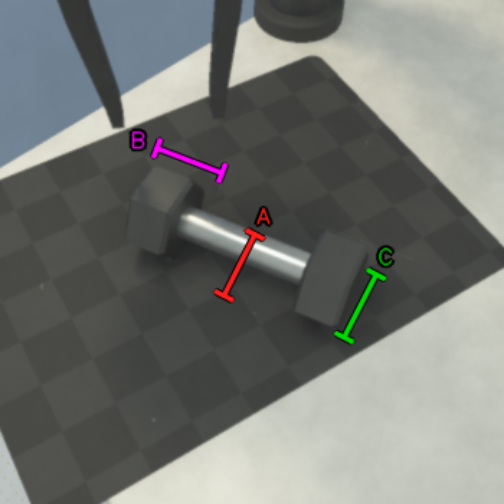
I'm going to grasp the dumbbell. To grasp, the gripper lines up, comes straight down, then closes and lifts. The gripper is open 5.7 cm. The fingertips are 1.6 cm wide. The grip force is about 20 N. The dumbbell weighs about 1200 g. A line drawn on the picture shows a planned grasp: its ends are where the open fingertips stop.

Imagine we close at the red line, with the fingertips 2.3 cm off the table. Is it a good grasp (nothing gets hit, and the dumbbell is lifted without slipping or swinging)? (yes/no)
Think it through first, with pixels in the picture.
Open fingertips: (223, 295) and (254, 234)
Way in: clear.
The fingers overlap it by 1.9 cm from their tips.
Width at the pads: 2.4 cm
Once gripped, the pads press on it head-on.
Weight: about 1200 g
Center of mass: (246, 246), 0.0 cm horizontally from the middle of where it's gripped
The pads can hold that.
Answer: yes
